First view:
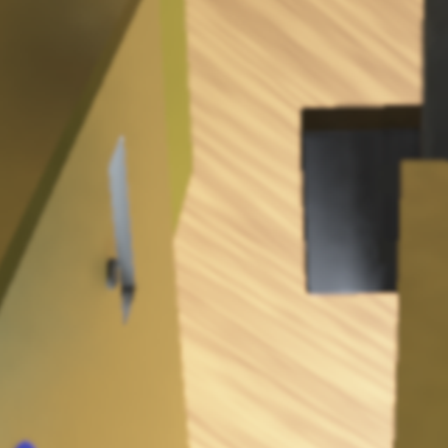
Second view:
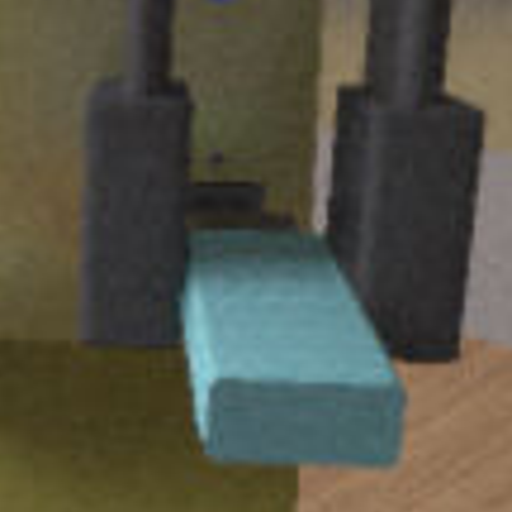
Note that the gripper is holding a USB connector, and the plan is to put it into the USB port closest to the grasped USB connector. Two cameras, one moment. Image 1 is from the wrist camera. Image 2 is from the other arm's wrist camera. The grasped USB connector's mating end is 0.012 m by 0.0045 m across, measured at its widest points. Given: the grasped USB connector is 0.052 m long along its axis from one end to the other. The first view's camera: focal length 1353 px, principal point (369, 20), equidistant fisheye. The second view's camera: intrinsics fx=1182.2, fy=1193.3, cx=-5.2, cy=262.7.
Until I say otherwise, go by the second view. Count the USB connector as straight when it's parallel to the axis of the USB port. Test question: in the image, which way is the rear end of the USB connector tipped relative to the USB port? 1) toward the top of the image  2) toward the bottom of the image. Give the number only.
2
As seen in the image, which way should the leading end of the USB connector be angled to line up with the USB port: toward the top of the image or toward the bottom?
bottom
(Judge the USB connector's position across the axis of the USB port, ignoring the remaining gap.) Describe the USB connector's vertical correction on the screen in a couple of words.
Move it up
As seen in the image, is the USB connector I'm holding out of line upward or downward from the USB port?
downward
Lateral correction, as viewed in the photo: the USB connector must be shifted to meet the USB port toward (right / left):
Left
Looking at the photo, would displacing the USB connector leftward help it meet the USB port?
Yes
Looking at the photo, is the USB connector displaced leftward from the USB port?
No
